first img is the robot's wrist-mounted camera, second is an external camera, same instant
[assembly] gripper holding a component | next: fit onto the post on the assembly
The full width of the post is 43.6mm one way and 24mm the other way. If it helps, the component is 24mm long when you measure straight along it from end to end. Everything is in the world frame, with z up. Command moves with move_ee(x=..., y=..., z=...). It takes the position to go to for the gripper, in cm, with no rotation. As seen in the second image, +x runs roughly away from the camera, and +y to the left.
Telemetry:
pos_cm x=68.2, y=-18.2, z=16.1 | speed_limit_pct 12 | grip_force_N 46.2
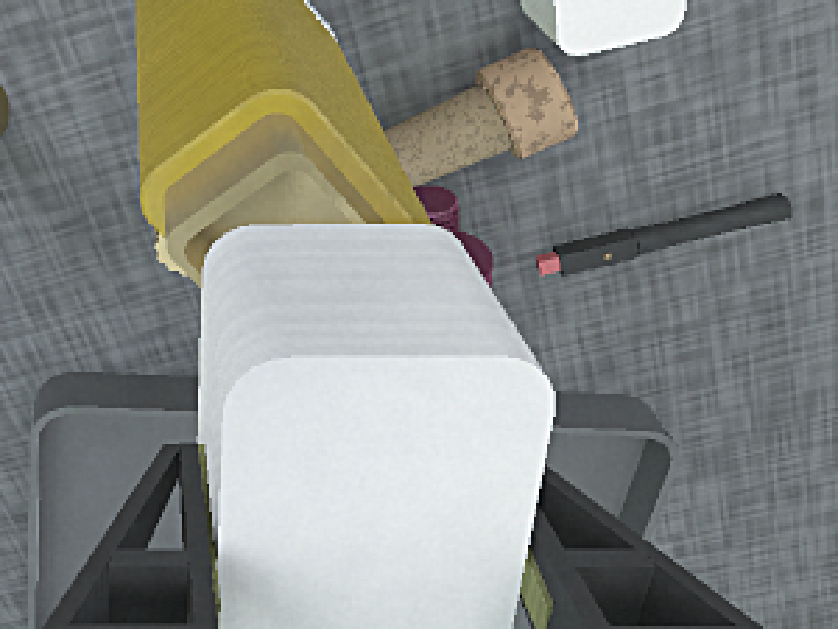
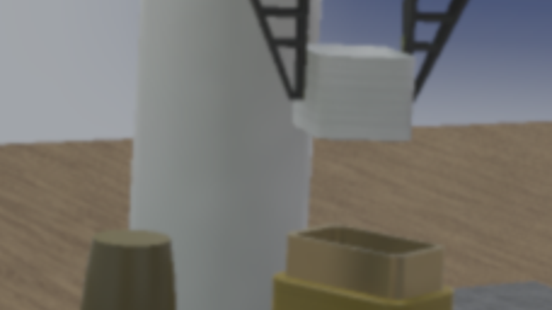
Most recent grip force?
46.2 N
